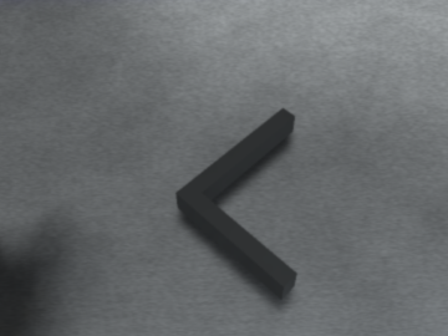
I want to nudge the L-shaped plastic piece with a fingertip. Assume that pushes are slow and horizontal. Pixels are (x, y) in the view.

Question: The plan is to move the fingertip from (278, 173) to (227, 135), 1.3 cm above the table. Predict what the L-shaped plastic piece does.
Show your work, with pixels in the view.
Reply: In the view, it goes mostly left.
The center of mass is at (239, 193).
The push's line passes above the center of mass.
Pushing left, above the center of mass, turns it counterclockwise.
Answer: It slides, and turns counterclockwise by about 20° (seen from above).
